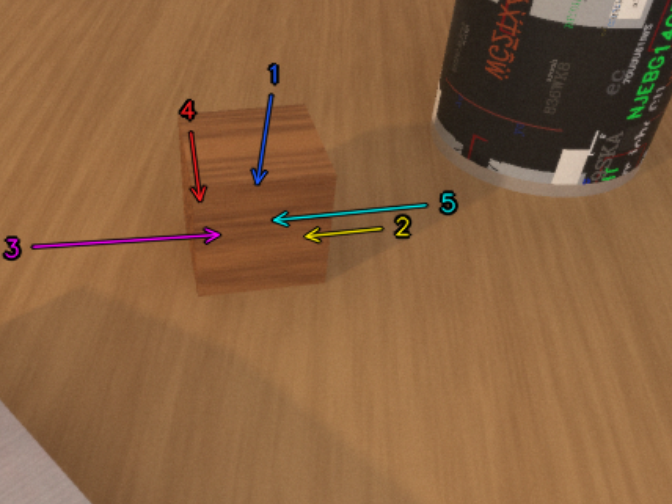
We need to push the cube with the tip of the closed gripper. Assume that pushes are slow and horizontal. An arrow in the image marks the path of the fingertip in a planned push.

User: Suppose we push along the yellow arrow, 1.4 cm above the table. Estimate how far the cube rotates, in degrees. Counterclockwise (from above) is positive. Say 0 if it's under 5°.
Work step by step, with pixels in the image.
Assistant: The push goes from (381, 228) to (306, 236).
In the image, it goes mostly left.
The center of mass is at (252, 199). Projected to the push's height, it's at (251, 213).
The push's line passes below the center of mass.
Pushing left, below the center of mass, turns it clockwise.
Answer: -16
